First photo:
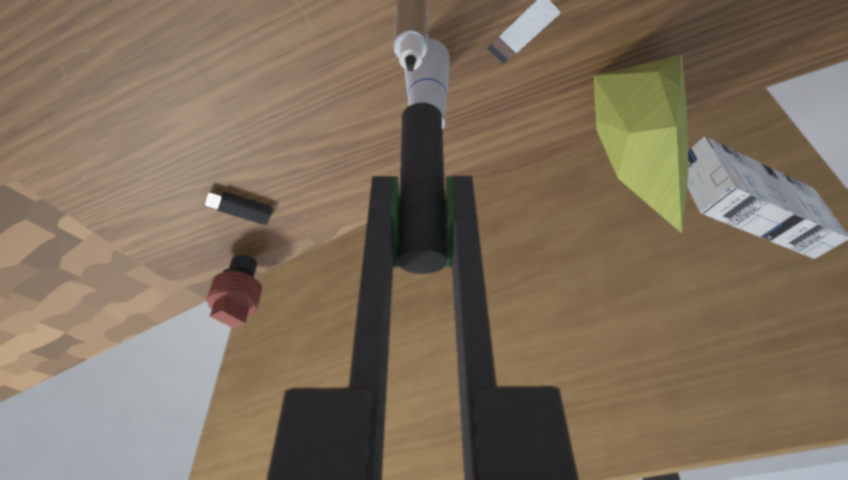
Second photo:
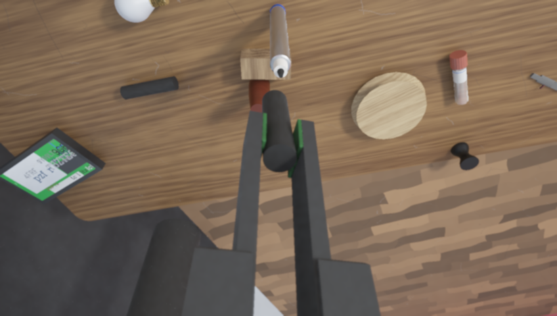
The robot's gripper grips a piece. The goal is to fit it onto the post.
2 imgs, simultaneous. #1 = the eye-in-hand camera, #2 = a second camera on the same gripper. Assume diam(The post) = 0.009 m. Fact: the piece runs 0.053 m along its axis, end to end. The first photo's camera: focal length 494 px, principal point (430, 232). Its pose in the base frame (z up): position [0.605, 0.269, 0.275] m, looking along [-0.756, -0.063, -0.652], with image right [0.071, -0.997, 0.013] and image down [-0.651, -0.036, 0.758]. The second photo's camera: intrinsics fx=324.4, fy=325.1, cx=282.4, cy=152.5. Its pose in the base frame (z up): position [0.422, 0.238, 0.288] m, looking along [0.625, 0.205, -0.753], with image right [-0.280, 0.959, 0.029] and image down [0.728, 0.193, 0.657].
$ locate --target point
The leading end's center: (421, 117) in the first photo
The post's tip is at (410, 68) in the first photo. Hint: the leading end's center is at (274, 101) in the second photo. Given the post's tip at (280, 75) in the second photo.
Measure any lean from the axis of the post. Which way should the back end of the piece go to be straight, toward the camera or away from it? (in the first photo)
Toward the camera, by 8°.
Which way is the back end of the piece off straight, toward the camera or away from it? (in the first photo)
Away from the camera, by 8°.
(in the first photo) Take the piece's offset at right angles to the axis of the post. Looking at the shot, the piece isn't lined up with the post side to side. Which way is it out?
Right
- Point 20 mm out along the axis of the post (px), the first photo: (409, 100)
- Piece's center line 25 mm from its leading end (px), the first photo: (422, 178)
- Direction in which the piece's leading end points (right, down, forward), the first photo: [-0.01, -0.84, 0.54]
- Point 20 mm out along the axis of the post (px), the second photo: (281, 93)
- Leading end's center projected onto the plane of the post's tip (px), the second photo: (274, 74)
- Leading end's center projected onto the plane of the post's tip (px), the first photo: (421, 67)
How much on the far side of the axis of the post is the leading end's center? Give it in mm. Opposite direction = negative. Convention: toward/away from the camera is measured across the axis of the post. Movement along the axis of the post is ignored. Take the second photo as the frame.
-0.9
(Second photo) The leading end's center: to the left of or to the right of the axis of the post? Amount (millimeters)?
4.0 mm left
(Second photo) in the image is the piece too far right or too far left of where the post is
too far left
